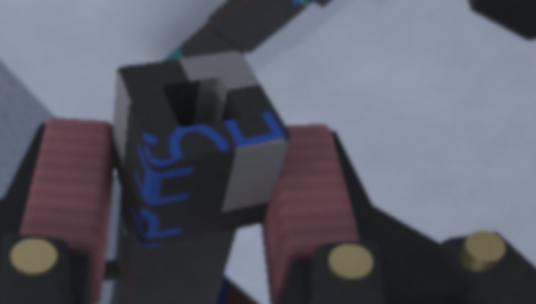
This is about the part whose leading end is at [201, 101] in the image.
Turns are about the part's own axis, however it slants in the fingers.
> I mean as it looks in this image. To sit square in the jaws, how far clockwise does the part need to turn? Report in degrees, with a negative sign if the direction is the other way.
18

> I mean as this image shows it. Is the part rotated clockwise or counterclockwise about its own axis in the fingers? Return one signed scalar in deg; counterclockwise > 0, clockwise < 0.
18
